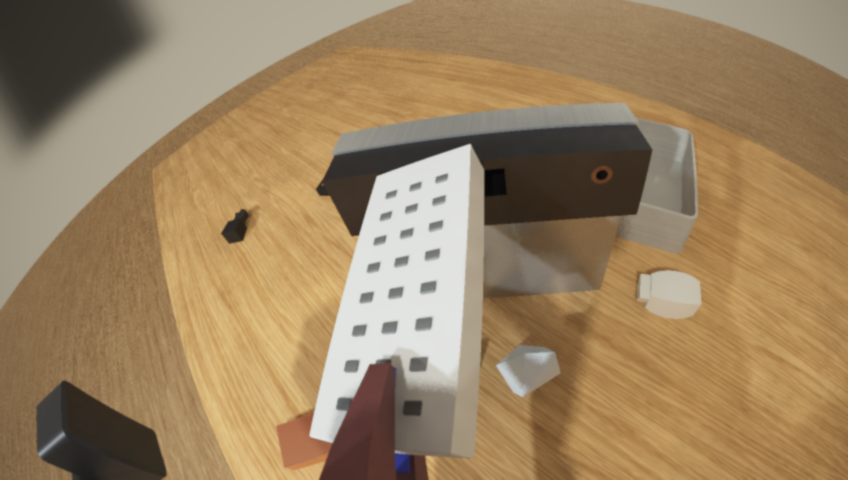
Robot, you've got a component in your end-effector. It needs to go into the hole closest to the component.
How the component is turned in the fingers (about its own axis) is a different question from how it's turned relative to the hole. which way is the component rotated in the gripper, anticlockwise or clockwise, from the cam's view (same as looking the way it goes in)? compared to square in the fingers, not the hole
anticlockwise
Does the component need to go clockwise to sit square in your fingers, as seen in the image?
Yes
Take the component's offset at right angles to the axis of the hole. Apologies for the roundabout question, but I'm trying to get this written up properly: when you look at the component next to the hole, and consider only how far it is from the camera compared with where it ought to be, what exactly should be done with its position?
Move it farther from the camera
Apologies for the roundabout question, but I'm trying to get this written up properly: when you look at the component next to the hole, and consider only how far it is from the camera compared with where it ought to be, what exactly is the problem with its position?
It's too close to the camera
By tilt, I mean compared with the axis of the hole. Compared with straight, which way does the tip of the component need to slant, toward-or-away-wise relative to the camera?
Away from the camera
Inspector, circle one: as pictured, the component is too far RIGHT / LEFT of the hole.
Left
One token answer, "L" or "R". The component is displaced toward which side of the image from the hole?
L
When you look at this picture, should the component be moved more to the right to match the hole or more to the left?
right
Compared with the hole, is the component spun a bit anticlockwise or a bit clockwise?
anticlockwise
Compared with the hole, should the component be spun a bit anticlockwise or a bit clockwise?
clockwise
